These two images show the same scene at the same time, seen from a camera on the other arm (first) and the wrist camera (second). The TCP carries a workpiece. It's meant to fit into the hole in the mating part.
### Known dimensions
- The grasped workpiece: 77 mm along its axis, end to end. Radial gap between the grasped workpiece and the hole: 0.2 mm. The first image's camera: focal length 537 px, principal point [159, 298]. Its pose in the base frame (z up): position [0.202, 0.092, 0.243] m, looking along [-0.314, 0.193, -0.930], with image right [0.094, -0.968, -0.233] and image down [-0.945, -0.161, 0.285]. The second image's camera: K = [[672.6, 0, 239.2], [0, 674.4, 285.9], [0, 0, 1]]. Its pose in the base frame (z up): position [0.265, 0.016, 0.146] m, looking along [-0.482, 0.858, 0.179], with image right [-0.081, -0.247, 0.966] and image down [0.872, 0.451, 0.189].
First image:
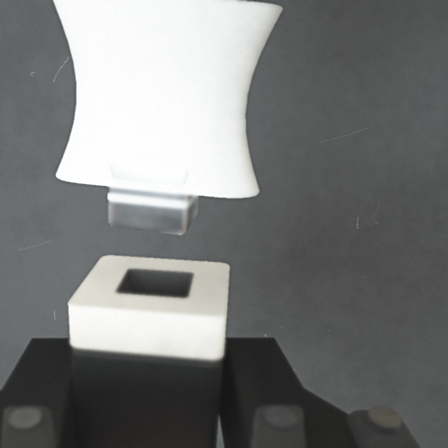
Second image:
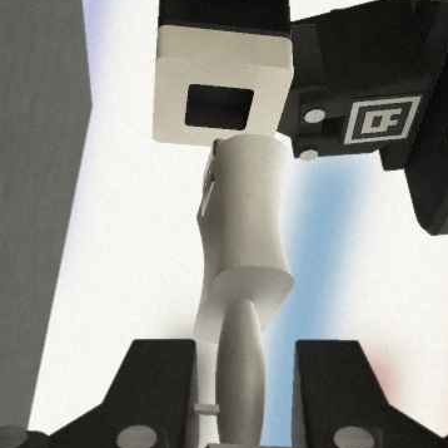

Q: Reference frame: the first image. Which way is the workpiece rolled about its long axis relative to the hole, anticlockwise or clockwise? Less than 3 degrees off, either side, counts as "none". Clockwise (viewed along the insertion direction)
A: clockwise

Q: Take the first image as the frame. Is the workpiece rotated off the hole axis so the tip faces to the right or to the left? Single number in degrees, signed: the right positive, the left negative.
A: -2

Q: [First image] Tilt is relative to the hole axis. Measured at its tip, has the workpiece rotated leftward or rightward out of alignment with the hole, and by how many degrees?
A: Leftward, 2°

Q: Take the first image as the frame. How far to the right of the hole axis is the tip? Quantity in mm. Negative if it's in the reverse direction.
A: 0

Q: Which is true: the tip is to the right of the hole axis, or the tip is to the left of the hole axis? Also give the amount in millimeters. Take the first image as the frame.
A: 0 mm

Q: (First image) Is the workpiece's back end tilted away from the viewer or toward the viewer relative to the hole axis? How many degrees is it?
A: 0 degrees

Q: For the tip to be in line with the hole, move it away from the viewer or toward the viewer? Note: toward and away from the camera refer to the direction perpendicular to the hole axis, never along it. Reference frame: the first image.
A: away

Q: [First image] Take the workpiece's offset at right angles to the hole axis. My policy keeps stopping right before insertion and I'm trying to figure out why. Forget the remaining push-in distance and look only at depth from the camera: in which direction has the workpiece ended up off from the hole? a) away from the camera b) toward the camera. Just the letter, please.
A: b

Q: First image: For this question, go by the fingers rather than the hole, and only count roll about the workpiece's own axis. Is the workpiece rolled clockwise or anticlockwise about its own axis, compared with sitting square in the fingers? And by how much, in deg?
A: clockwise, 13 degrees

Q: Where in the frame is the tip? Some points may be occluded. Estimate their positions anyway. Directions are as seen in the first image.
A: [154, 221]

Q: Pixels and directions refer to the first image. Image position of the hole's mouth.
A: [156, 282]

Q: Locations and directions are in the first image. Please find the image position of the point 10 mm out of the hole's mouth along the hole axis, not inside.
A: [157, 224]

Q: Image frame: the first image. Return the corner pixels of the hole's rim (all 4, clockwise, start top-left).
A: [128, 267], [194, 272], [188, 298], [113, 293]

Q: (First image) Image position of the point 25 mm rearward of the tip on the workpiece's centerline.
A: [163, 41]

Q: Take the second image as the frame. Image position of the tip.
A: [239, 161]

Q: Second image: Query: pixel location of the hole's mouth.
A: [218, 108]

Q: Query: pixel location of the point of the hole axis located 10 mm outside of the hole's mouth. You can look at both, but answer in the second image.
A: [217, 152]

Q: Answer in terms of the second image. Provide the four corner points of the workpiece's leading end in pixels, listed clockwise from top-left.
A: [215, 137], [276, 146], [261, 183], [203, 175]

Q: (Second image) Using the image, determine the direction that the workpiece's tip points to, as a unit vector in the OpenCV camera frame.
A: [0.00, -0.89, 0.45]

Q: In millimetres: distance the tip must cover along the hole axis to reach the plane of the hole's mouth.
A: 12 mm

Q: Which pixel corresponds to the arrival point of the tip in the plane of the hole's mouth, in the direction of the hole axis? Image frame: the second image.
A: [238, 109]

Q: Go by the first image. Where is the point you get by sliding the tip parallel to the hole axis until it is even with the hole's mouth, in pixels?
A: [153, 291]
